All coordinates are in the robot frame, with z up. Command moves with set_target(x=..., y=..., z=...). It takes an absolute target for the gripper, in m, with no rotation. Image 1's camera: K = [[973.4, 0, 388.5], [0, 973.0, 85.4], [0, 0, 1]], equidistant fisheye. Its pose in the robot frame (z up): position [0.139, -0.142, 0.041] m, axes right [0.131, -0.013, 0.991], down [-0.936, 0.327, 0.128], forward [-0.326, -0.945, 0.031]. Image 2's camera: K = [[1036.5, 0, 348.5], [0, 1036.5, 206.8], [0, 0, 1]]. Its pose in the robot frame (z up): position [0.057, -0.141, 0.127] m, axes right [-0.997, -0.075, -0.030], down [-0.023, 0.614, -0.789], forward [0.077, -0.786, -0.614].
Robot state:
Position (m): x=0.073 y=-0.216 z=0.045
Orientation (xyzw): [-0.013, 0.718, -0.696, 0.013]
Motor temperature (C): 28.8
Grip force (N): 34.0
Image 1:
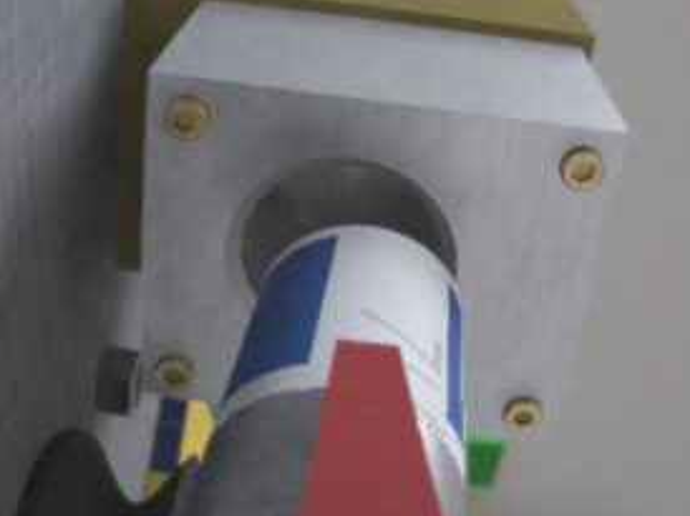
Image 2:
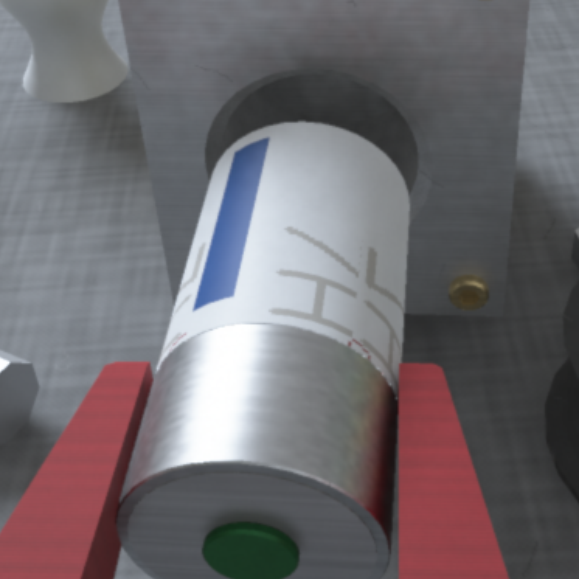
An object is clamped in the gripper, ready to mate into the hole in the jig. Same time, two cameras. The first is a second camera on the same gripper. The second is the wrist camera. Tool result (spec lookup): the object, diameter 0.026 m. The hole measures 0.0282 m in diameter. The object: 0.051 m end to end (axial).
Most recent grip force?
34.0 N

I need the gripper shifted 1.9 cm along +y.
set_target(x=0.073, y=-0.197, z=0.045)

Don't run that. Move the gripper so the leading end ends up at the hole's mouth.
set_target(x=0.073, y=-0.228, z=0.042)
